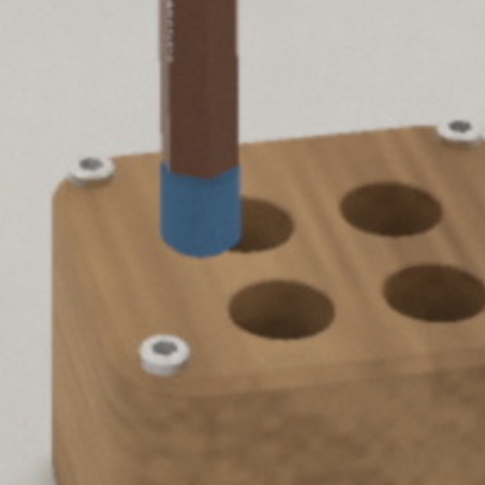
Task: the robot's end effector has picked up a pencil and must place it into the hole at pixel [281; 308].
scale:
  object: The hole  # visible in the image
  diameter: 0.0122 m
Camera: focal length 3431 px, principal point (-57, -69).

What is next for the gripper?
Shift the pencil 9.2 mm to the right and 11.1 mm away from the viewer. Then push it straight in.
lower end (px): (200, 241)
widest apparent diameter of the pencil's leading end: 61 px
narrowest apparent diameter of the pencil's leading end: 32 px
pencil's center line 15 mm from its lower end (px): (199, 122)
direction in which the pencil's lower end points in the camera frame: [0.04, 0.89, 0.45]
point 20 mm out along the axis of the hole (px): (287, 158)
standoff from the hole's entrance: 15.8 mm
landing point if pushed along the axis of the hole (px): (197, 360)
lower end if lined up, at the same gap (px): (286, 190)
